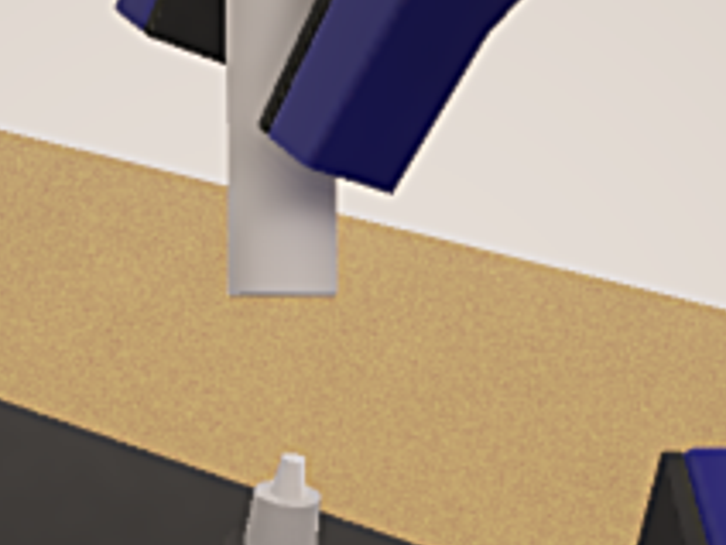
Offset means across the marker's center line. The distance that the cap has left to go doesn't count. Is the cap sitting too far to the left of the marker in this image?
Yes
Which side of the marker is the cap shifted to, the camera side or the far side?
The camera side, 9.1 mm.
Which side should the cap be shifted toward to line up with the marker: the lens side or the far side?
the far side
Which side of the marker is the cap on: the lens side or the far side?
the lens side
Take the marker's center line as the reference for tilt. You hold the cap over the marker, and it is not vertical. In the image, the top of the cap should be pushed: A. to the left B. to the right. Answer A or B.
B
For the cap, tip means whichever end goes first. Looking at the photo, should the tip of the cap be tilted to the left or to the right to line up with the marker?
To the left.
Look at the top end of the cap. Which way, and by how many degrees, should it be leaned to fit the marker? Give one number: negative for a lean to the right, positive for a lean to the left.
-8.6°
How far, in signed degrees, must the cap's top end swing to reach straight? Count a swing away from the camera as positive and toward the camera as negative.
-13.9°
